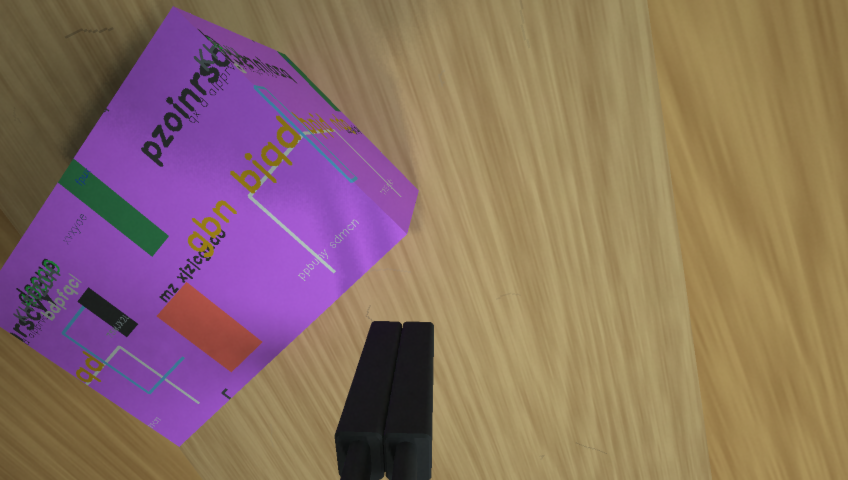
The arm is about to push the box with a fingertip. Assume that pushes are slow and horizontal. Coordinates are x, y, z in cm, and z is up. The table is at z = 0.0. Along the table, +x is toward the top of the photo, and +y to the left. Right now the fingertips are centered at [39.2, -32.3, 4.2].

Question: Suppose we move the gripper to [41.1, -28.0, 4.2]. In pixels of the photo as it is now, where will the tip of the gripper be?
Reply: [251, 277]

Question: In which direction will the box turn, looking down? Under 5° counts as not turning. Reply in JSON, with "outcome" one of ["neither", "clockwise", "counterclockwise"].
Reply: {"outcome": "neither"}

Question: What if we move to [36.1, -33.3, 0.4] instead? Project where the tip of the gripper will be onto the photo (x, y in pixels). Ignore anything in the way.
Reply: [436, 349]

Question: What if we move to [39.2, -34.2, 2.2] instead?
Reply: [463, 306]

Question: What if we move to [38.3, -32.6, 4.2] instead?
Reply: [414, 362]
